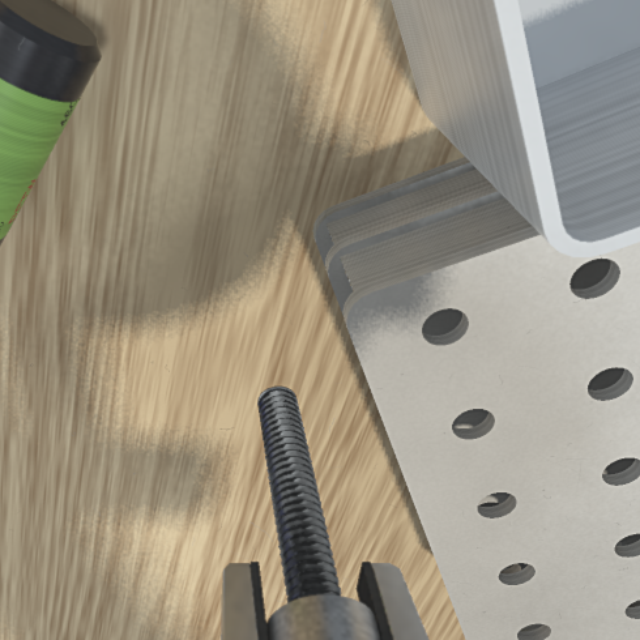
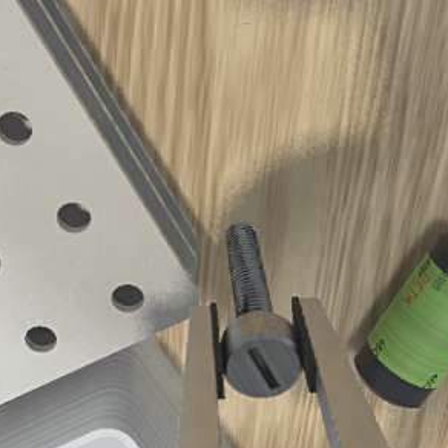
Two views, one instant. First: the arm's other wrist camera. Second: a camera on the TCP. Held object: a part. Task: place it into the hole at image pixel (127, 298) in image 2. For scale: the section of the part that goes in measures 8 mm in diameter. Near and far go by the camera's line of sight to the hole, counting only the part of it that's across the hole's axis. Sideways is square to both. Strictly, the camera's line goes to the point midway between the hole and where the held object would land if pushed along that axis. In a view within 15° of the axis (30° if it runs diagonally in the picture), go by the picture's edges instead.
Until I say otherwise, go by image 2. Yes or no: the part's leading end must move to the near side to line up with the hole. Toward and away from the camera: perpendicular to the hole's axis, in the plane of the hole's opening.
No
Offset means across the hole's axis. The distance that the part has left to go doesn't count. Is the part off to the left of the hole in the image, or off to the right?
It's off to the right.
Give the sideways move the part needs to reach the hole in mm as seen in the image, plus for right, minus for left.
-29.0 mm
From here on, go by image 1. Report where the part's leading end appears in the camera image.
[276, 400]
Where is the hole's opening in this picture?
[445, 327]
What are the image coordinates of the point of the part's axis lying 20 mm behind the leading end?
[292, 481]
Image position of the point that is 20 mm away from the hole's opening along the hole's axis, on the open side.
[488, 402]
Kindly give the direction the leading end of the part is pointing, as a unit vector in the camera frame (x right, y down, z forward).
[0.00, -0.50, 0.86]
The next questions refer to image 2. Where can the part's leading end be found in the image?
[241, 235]
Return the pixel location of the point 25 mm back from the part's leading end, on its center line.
[250, 288]
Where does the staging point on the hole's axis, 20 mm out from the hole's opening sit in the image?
[123, 344]
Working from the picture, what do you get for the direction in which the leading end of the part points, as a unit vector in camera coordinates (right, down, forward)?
[0.00, -0.42, 0.91]
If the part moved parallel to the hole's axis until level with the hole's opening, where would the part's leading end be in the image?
[240, 232]
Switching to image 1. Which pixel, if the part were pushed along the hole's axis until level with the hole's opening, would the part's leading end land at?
[276, 395]
